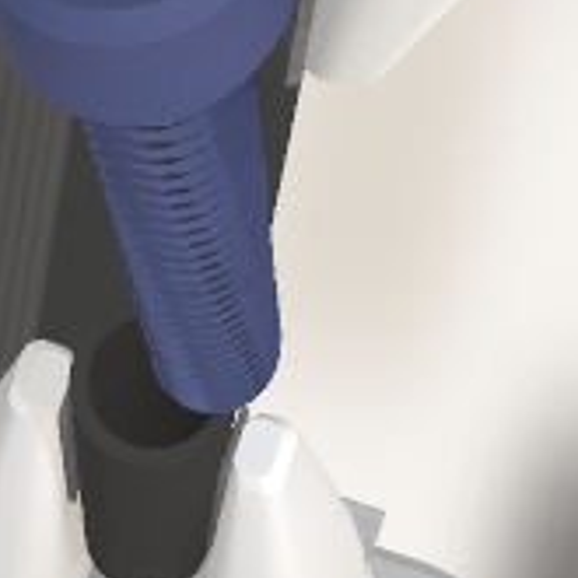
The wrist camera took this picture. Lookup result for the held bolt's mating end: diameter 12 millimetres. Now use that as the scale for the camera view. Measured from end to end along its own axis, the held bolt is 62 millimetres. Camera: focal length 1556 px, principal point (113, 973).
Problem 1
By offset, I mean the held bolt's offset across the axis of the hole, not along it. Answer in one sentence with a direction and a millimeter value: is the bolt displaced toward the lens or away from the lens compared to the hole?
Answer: It is displaced 0.6 mm away from the lens.
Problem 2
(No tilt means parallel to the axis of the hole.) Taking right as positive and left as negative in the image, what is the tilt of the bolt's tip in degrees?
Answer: 8°
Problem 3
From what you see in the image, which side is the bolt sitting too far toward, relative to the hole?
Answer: The right
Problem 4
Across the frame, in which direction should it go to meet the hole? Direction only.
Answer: left
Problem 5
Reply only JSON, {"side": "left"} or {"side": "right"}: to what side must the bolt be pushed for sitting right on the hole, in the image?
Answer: {"side": "left"}
